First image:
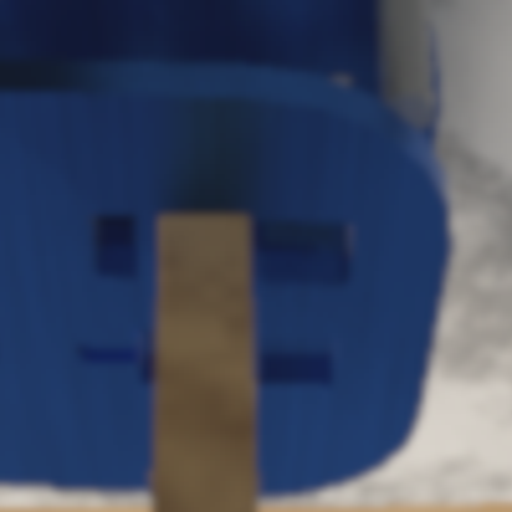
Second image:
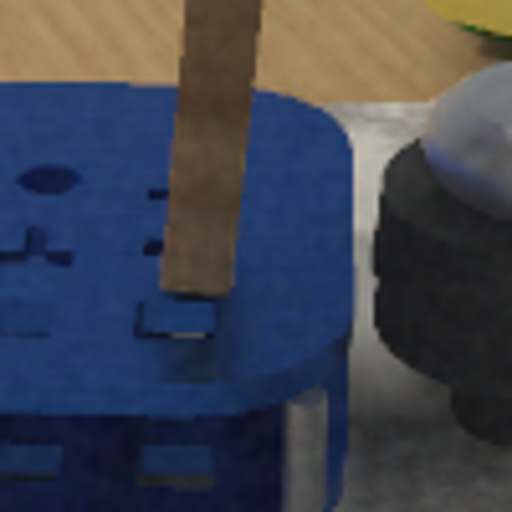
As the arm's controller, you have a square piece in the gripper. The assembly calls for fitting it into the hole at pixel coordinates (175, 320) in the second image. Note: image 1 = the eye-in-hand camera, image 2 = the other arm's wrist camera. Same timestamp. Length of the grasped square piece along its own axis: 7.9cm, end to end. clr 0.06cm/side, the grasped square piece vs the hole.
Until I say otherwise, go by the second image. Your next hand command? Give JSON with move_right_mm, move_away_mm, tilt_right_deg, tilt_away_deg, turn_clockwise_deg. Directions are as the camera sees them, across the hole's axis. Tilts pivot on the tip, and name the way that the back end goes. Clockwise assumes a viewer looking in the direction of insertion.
{"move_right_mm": -2.5, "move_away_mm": -9.5, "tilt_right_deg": -5, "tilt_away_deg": 3, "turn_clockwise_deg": 0}
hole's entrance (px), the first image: [302, 253]
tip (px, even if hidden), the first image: [204, 242]
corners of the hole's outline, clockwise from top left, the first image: [253, 219], [355, 223], [349, 286], [252, 283]
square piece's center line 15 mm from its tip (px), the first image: [204, 360]
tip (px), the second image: [196, 277]
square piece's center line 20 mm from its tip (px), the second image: [211, 129]
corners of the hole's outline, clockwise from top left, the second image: [137, 300], [218, 301], [215, 342], [131, 340]
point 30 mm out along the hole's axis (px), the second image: [175, 83]
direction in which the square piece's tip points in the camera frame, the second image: [-0.05, 0.78, 0.63]
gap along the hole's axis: 0.7 mm
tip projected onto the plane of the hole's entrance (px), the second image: [196, 282]
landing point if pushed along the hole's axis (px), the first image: [205, 237]

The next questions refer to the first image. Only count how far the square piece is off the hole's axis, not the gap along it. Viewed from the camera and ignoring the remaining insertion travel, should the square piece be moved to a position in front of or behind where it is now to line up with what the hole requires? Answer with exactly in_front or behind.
behind

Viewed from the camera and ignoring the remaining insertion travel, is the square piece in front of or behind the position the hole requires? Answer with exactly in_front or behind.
in_front
